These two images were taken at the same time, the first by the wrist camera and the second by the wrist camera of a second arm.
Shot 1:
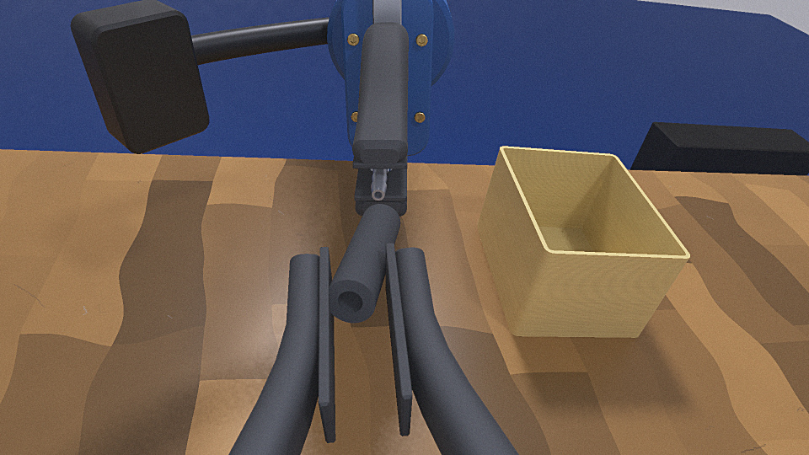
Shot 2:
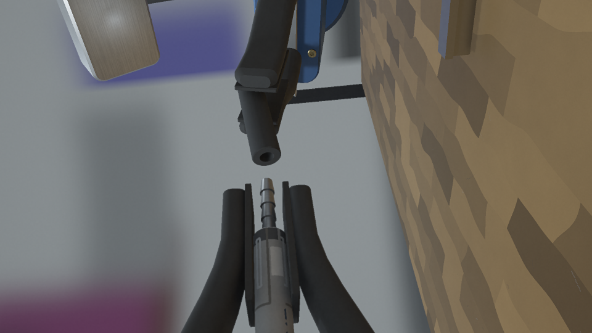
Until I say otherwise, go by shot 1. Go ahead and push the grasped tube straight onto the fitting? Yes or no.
No. Tilt the grasped tube's back end 8 deg to the right and 8 deg away from the viewer, pivoting on its leading end. Move the grasped tube 1.4 mm to the left. Then guide it straight on.
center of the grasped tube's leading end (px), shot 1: (381, 221)
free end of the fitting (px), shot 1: (378, 195)
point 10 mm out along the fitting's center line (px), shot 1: (376, 214)
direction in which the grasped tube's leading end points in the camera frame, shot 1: [0.12, -0.43, 0.89]
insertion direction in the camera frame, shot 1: [0.00, -0.56, 0.83]
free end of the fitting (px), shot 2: (266, 181)
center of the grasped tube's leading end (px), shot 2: (266, 157)
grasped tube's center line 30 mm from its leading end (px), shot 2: (252, 98)
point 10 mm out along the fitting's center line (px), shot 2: (265, 159)
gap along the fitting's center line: 12.7 mm
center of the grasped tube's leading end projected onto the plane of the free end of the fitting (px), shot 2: (268, 184)
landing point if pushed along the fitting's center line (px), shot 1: (382, 196)

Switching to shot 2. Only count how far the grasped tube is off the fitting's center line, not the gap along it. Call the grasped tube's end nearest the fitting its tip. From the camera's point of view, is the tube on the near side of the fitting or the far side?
The far side.

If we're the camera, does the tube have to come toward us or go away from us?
toward us
